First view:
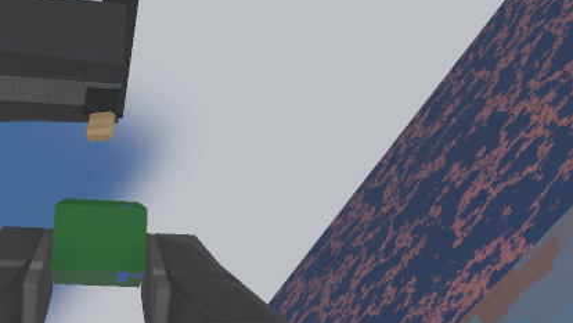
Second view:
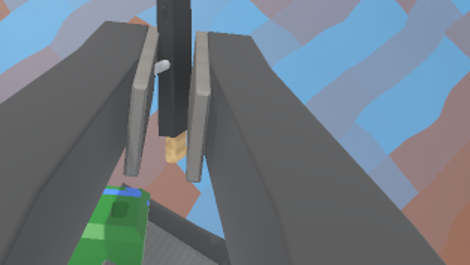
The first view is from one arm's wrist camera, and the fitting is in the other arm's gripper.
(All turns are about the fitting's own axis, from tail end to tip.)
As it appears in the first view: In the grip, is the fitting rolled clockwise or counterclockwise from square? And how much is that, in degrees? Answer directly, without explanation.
Counterclockwise, 26°

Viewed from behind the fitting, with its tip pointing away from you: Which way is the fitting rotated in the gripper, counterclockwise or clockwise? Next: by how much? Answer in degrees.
Clockwise, 26°
